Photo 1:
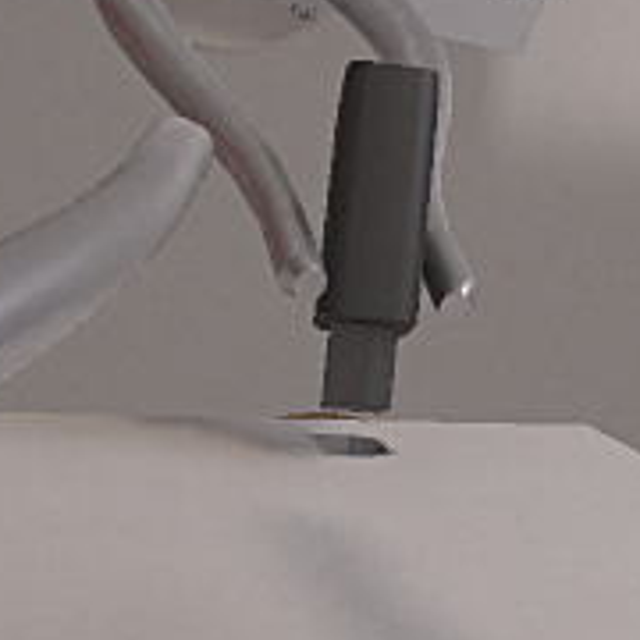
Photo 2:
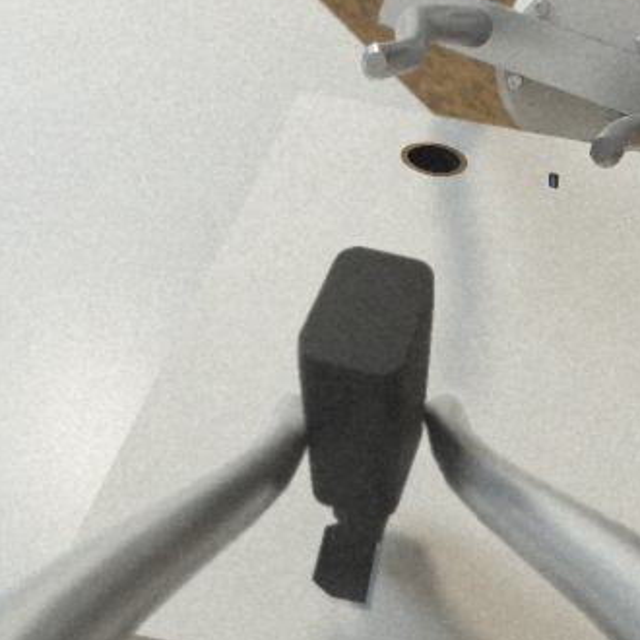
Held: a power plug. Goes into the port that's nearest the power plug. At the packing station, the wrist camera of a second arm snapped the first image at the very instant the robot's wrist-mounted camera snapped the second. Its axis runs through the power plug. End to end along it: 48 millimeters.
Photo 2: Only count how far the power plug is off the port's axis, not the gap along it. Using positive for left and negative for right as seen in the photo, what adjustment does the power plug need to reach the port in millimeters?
+2.2 mm
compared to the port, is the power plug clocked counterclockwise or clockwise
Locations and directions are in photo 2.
clockwise
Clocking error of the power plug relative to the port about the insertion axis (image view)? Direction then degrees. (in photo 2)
CW 8.2 deg
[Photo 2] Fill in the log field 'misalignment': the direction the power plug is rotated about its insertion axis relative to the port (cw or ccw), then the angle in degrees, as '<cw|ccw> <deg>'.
cw 8.2
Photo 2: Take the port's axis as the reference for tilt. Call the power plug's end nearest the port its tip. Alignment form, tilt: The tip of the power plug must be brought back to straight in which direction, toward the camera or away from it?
The tip must be brought back 11.3° toward the camera.
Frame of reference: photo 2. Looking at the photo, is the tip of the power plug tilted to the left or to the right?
To the right.
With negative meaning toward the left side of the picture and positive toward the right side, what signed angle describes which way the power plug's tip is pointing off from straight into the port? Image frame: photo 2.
+5.1°
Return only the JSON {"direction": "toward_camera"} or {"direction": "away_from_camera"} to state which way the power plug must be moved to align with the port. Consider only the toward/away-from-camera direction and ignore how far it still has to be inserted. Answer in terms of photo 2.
{"direction": "toward_camera"}
